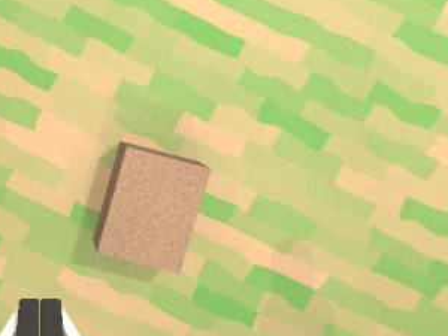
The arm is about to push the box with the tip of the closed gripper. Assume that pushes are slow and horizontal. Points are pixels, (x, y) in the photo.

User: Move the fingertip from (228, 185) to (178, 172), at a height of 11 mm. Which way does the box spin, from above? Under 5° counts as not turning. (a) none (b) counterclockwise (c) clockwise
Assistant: b
